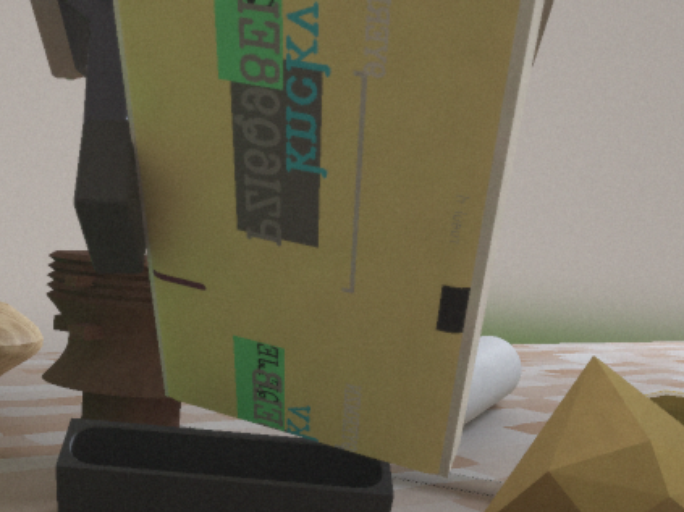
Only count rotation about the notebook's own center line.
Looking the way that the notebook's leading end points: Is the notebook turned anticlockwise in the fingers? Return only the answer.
No
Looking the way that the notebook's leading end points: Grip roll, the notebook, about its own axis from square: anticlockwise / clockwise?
Clockwise
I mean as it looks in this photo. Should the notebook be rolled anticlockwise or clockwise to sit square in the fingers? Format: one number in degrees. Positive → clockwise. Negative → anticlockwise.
-20.3
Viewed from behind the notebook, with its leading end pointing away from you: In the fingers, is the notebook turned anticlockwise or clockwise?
Clockwise
